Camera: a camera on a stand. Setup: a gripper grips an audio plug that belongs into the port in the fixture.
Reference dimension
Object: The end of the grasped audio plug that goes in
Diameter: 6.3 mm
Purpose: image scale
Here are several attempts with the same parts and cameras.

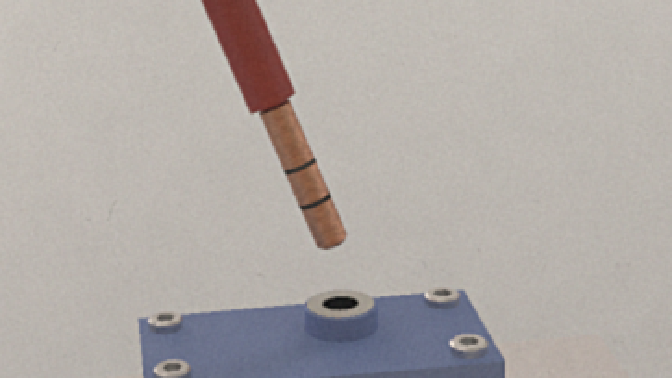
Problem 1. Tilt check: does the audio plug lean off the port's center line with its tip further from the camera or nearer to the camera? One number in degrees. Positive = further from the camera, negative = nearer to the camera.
-7
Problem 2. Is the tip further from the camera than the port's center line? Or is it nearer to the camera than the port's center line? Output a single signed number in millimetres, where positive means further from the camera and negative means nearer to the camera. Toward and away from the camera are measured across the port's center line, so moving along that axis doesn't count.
+1.9
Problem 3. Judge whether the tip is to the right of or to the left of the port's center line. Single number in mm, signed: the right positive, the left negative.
-0.9
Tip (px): [333, 245]
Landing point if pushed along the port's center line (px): [335, 299]
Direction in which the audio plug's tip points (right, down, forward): [0.42, 0.88, 0.22]
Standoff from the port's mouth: 11.6 mm

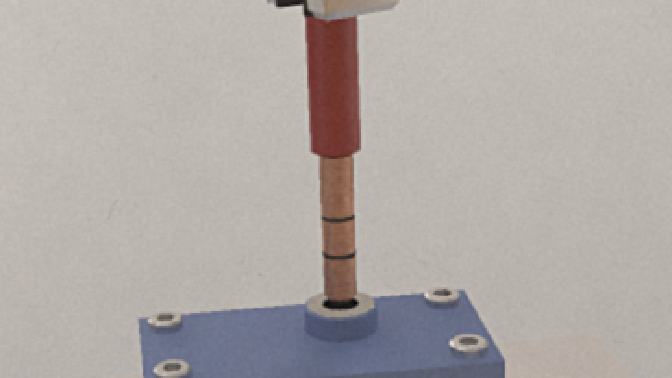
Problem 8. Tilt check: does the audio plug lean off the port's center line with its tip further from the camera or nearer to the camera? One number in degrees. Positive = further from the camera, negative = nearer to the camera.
-2
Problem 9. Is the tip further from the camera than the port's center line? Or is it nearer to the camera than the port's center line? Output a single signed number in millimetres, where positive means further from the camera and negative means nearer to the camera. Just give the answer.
+0.1
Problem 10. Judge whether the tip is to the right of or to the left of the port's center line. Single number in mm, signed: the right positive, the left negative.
+0.1
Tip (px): [340, 298]
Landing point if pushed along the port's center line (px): [340, 303]
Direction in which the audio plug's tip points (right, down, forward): [0.09, 0.93, 0.37]
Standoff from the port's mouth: 1.1 mm
